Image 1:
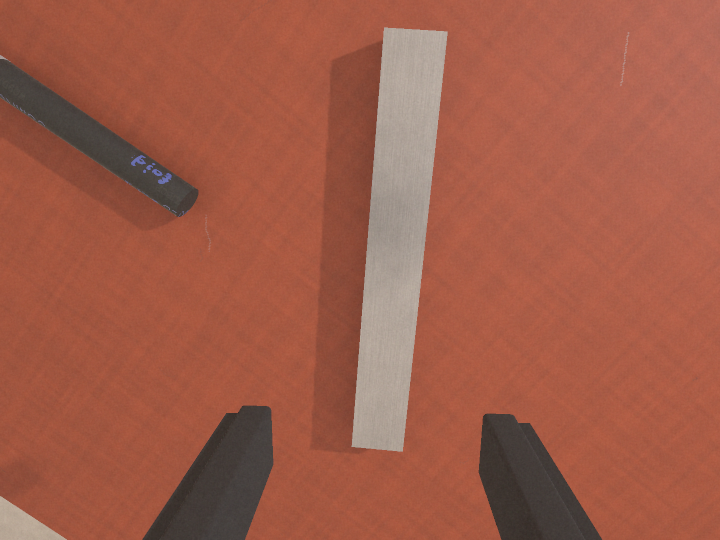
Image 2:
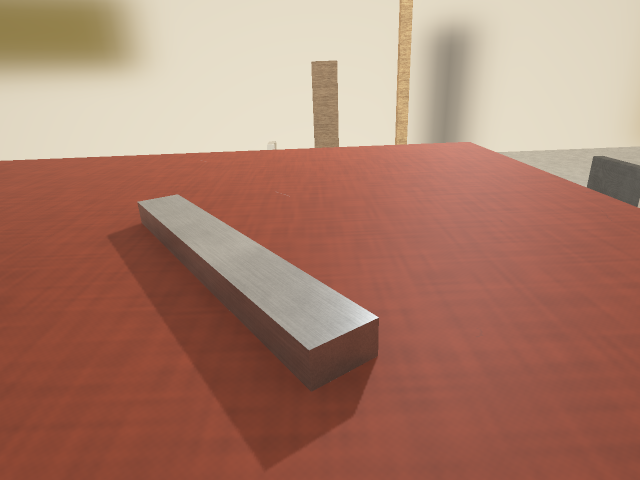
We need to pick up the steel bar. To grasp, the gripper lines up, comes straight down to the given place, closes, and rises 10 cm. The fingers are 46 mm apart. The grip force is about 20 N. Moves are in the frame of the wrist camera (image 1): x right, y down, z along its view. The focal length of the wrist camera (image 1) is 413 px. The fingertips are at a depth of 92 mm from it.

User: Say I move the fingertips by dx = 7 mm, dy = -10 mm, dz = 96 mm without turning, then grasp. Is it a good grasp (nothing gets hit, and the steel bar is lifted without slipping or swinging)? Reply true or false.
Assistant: false

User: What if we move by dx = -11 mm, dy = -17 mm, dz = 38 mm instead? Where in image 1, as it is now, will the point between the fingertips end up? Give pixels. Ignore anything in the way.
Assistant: [335, 336]

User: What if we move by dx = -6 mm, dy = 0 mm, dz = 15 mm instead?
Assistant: [350, 416]
